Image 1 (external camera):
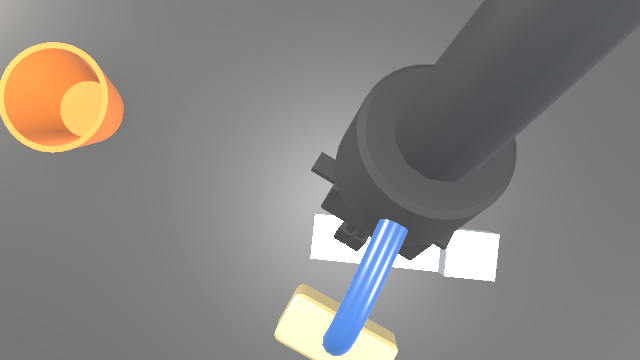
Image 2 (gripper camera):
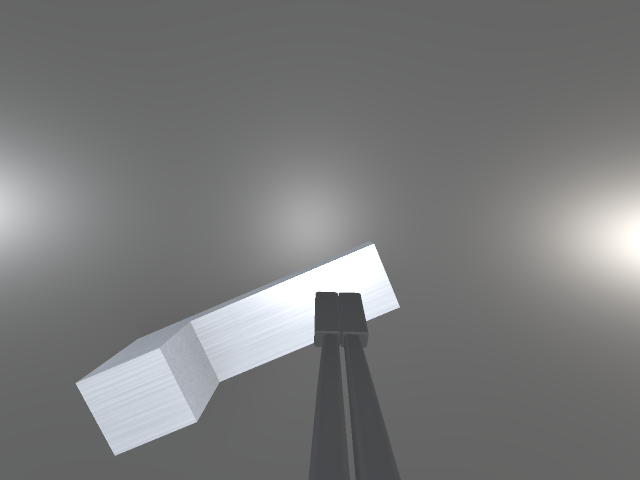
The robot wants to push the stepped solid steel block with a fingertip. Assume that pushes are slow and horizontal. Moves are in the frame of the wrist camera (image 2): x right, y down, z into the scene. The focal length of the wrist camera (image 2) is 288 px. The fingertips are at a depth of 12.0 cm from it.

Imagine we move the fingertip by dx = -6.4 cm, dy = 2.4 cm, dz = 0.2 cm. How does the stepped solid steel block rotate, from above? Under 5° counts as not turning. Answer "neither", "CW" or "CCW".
neither
